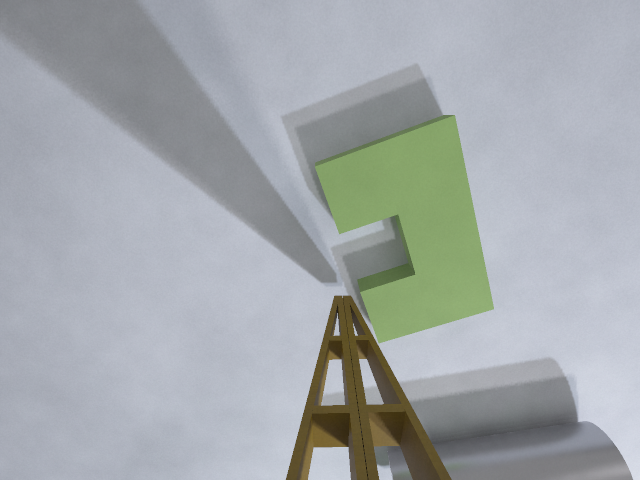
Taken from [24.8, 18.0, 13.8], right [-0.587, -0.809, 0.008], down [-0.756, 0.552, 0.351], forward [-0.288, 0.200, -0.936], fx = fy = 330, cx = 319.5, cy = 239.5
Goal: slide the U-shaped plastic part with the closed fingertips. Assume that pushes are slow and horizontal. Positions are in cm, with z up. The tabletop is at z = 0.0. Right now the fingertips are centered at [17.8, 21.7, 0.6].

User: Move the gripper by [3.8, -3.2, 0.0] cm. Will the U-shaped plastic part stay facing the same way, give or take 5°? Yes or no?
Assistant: No

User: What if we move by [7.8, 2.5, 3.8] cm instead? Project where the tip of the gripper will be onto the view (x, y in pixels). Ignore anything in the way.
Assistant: [133, 224]

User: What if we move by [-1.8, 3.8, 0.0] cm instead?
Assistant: [300, 363]

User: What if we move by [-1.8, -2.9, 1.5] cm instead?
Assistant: [427, 312]

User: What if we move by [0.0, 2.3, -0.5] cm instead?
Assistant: [303, 317]

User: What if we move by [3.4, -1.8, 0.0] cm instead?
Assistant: [331, 219]
